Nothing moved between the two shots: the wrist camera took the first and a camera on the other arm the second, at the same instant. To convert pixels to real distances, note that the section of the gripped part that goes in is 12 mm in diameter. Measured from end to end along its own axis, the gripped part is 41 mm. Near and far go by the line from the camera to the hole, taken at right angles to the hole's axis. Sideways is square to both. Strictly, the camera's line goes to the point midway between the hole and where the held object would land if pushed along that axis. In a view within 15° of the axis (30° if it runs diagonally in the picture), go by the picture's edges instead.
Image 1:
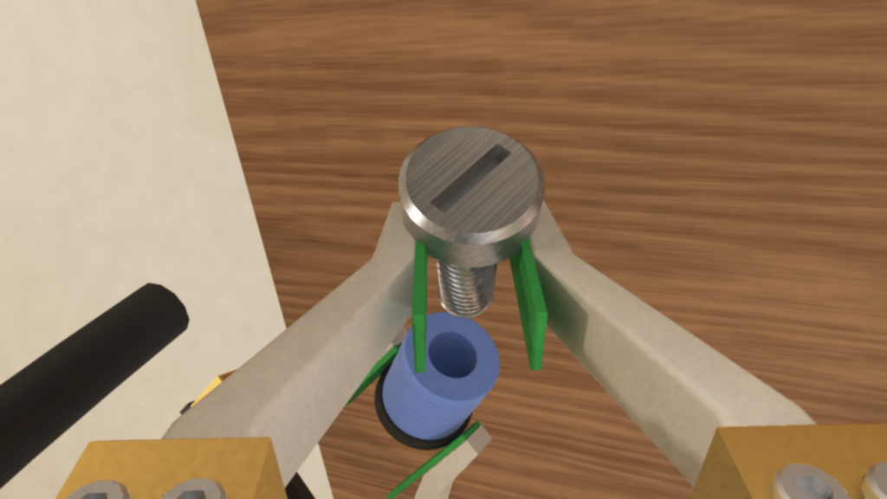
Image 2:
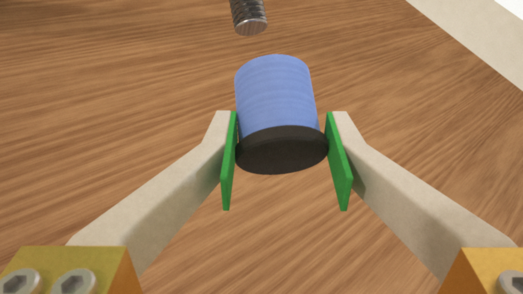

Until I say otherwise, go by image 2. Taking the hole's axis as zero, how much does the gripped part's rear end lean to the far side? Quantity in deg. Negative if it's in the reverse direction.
-19
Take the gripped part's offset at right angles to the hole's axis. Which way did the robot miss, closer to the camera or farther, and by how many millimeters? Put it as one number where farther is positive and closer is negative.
-0.8 mm
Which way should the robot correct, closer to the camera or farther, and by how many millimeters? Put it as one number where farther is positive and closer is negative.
+0.8 mm
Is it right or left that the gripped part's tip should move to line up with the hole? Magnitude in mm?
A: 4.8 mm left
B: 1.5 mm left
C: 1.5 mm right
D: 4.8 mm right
D
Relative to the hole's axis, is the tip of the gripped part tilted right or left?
Right
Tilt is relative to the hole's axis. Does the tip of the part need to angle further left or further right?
Further left
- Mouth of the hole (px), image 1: [453, 354]
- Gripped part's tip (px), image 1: [465, 294]
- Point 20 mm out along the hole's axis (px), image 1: [480, 311]
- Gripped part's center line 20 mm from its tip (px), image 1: [468, 246]
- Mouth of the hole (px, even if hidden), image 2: [271, 78]
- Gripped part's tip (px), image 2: [251, 28]
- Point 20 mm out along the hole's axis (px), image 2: [265, 30]
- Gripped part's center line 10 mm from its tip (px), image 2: [246, 1]
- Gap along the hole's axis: 20.8 mm
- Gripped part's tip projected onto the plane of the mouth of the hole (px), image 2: [256, 78]
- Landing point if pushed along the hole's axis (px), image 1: [438, 340]
